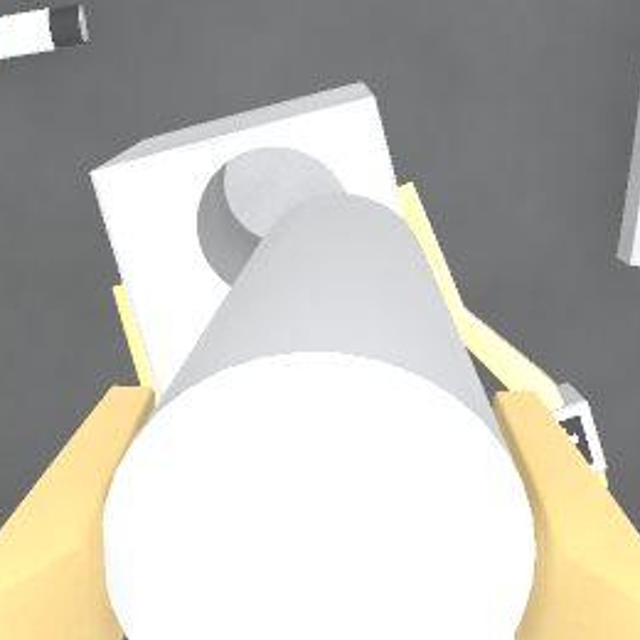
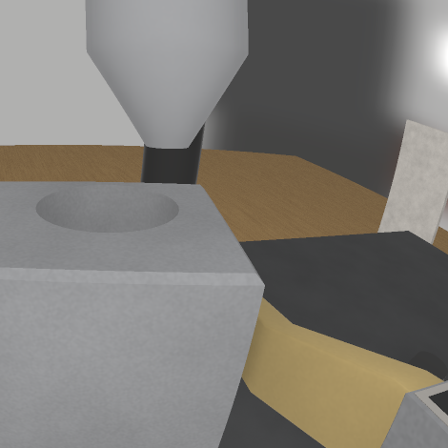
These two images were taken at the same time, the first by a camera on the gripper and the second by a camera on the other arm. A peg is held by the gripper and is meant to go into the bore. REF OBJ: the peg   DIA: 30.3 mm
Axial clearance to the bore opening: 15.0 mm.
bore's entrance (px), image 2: [107, 204]
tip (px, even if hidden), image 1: [341, 264]
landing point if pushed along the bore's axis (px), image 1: [340, 247]
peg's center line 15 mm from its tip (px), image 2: [167, 68]
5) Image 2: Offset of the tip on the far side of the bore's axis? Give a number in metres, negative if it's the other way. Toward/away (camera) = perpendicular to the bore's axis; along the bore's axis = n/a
-0.0075
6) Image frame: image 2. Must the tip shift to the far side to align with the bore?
yes
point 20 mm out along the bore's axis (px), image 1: [269, 244]
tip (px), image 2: [167, 146]
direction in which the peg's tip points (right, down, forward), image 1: [0.06, -0.20, 0.98]
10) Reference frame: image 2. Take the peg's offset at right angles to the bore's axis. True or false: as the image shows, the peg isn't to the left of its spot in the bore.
True
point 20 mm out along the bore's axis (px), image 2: [107, 114]
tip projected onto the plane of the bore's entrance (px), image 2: [163, 218]
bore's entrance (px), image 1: [274, 224]
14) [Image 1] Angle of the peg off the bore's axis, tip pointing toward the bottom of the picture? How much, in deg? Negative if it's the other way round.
3
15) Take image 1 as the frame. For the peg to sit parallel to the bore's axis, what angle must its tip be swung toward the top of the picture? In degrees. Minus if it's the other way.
3
